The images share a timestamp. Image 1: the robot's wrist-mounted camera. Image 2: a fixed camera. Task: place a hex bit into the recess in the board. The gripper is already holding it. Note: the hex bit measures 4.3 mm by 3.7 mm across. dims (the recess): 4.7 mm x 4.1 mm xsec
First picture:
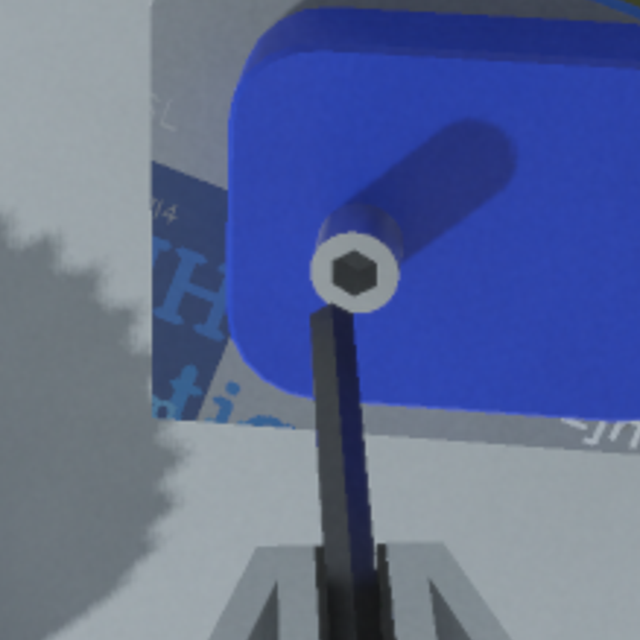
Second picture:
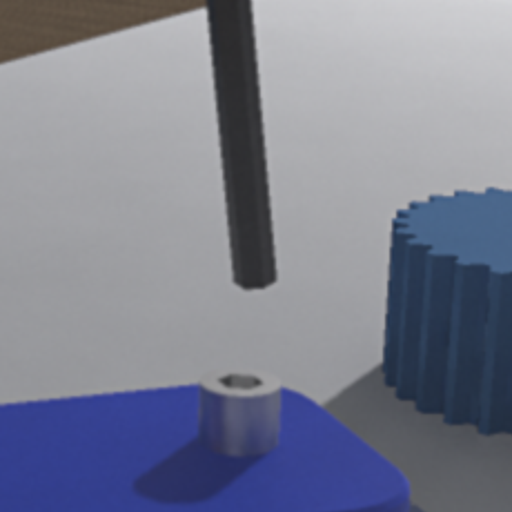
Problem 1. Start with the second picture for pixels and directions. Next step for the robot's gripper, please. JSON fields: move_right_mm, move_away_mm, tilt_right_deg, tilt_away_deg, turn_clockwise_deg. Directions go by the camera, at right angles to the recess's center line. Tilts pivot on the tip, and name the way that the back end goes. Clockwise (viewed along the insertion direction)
{"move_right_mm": -1.0, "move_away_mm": -0.3, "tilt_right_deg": 8, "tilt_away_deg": 3, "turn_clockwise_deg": 1}
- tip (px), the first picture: (331, 323)
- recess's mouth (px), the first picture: (354, 273)
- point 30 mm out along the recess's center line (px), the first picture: (317, 446)
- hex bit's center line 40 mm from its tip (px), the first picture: (351, 595)
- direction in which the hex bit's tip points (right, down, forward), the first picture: [-0.01, -0.28, 0.96]
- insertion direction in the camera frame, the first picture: [0.13, -0.27, 0.95]
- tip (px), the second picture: (255, 284)
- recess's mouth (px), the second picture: (240, 381)
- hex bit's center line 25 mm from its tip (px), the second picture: (231, 30)
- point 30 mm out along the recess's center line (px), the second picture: (254, 80)
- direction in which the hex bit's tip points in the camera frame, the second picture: [0.08, 0.94, 0.33]
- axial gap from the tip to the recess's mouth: 10.0 mm
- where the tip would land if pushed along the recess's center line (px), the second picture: (250, 381)
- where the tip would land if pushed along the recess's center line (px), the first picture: (343, 271)
